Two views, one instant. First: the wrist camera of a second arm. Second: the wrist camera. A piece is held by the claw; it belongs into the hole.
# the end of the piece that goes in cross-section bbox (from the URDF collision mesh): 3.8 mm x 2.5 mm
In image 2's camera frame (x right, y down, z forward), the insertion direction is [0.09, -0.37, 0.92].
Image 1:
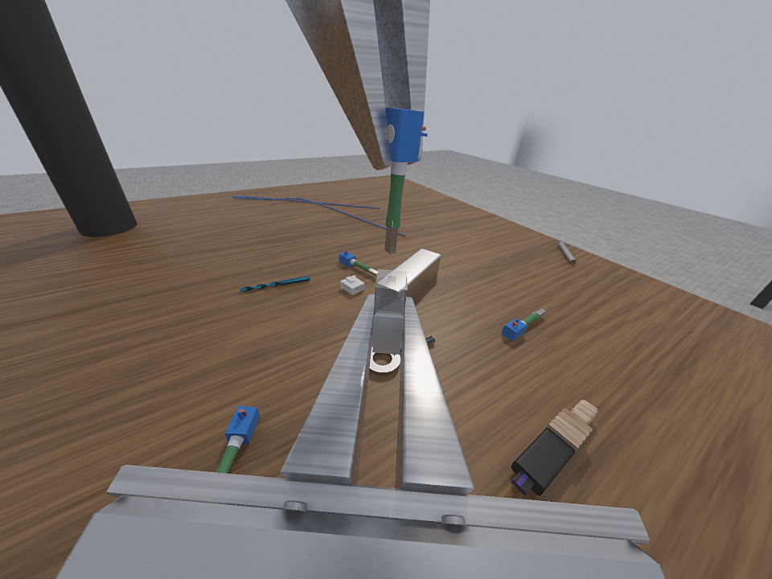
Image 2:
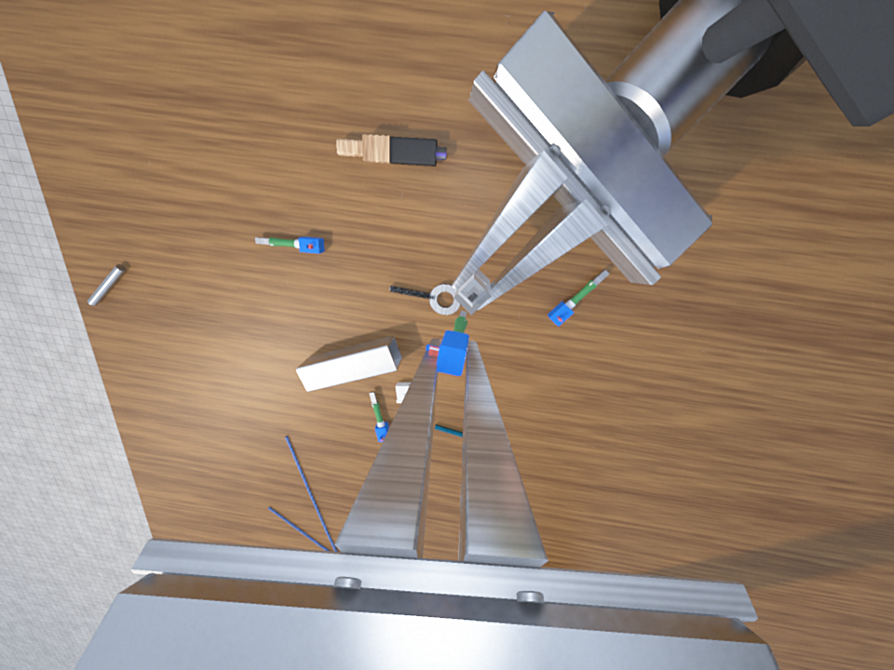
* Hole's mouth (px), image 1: [391, 279]
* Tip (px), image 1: [389, 251]
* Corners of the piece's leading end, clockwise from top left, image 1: [384, 250], [390, 249], [395, 253], [389, 254]
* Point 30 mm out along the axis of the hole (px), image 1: [398, 195]
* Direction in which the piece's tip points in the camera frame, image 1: [-0.09, 0.84, 0.54]
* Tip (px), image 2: [463, 315]
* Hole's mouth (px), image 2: [472, 297]
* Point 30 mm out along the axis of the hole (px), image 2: [471, 319]
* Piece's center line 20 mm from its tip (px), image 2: [458, 332]
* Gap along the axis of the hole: 7.5 mm
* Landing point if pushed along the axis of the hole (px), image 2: [464, 309]
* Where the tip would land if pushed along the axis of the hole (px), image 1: [388, 269]
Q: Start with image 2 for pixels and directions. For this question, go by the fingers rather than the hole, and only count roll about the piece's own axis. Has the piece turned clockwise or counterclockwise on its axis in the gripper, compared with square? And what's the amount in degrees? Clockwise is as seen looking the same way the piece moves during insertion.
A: Can't tell exactly from this view: probably between 13° clockwise and 16° counterclockwise. I'd look again from closer, or from another side.
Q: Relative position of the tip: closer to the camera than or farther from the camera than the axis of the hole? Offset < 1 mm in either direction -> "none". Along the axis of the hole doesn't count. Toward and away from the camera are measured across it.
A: Farther
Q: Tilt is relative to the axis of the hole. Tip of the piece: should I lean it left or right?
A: Left.
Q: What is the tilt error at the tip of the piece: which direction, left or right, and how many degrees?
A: Right, 2°
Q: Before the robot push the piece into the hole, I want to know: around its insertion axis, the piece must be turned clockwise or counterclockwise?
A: Clockwise
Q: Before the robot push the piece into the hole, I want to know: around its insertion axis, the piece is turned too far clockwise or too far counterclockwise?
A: Too far counterclockwise
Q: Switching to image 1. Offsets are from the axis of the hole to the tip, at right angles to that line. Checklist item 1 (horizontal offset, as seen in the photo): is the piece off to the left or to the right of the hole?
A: Left
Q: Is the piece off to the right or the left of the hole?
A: It's off to the left.
